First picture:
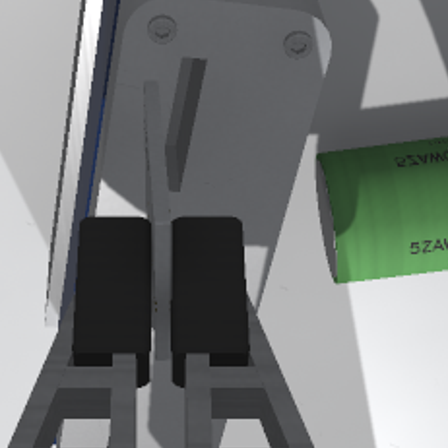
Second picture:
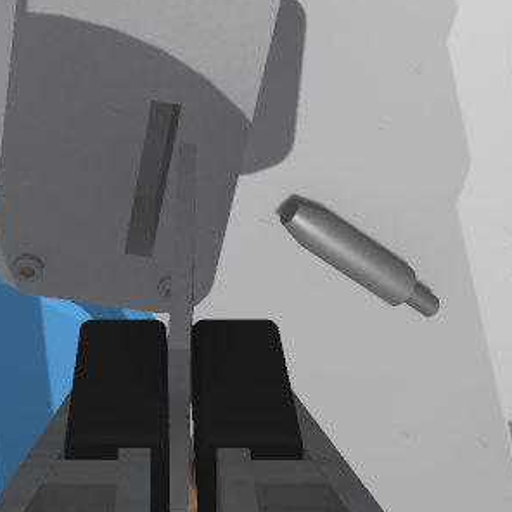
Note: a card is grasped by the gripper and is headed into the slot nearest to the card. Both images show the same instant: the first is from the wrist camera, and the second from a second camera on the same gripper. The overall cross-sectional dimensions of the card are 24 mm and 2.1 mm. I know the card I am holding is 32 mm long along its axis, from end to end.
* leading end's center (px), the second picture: (186, 219)
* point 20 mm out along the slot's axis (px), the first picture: (188, 209)
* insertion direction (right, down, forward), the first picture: [-0.04, -0.56, 0.83]
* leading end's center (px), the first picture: (151, 146)
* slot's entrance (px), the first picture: (180, 127)
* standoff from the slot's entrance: 6.1 mm
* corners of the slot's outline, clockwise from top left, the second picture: (151, 100), (181, 104), (151, 257), (123, 253)
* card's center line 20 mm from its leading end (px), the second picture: (181, 341)
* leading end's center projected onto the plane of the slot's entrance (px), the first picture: (150, 123)
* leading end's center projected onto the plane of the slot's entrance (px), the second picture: (187, 188)
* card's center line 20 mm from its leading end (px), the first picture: (158, 233)
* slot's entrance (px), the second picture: (151, 182)
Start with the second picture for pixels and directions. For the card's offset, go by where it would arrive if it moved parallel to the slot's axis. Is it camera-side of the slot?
No.
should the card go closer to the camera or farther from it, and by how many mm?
closer to the camera, 0.7 mm
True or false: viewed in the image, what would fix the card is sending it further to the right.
False
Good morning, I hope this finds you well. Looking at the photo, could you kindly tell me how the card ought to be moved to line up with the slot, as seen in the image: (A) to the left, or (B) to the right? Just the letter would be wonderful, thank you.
A
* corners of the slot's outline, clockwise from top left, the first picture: (182, 56), (207, 59), (179, 192), (156, 190)
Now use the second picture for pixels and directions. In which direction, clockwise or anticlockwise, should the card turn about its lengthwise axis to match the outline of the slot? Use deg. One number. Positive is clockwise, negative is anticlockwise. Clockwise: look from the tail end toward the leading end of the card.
+9
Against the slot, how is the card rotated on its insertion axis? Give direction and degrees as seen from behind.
Anticlockwise 9°
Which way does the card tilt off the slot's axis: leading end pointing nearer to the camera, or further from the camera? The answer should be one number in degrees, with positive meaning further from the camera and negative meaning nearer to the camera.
0
